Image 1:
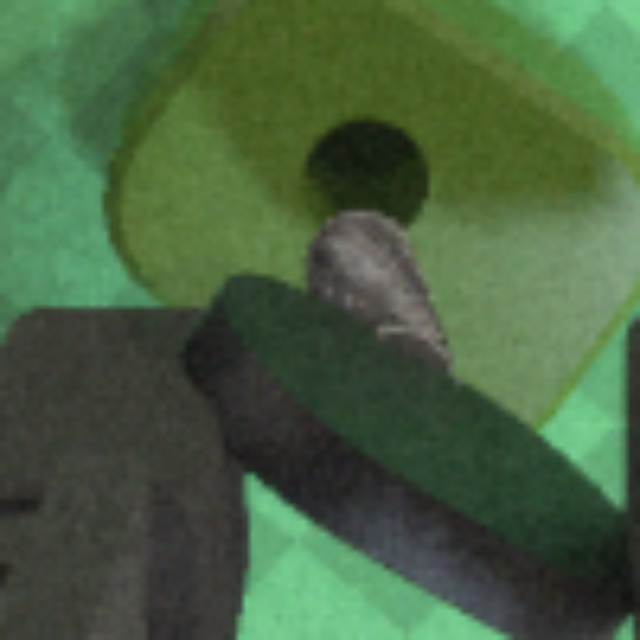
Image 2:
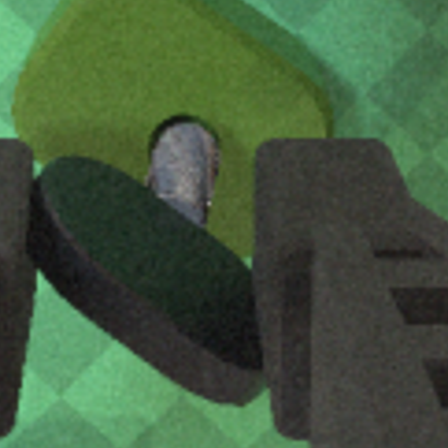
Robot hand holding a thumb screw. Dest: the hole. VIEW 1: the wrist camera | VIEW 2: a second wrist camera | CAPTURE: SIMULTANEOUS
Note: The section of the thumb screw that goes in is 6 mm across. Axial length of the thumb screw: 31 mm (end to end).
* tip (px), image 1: [358, 262]
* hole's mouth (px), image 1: [365, 180]
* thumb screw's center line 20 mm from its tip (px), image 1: [407, 431]
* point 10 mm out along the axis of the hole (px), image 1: [366, 246]
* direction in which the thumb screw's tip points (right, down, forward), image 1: [-0.14, -0.16, 0.98]
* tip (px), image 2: [188, 153]
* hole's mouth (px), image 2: [184, 149]
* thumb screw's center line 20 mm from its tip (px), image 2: [160, 254]
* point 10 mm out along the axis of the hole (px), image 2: [183, 194]
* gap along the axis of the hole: 6.3 mm
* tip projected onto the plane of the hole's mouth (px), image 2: [188, 126]
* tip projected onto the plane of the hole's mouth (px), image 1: [358, 220]

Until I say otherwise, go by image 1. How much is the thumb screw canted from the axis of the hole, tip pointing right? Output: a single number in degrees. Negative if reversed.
-6

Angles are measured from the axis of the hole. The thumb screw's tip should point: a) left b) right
b

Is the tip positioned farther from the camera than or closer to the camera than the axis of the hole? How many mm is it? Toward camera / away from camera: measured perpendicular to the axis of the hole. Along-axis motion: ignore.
2.2 mm farther

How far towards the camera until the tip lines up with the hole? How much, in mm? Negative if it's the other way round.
2.2

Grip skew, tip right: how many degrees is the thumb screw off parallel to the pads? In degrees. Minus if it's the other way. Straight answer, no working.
-8
